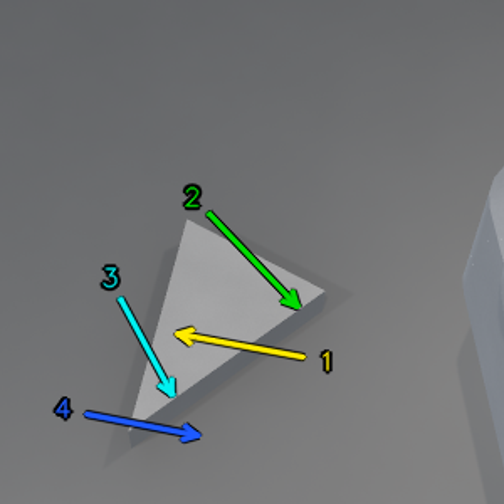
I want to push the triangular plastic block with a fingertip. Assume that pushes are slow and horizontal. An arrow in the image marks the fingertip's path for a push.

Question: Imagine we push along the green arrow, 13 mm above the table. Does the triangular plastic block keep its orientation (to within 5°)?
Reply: No
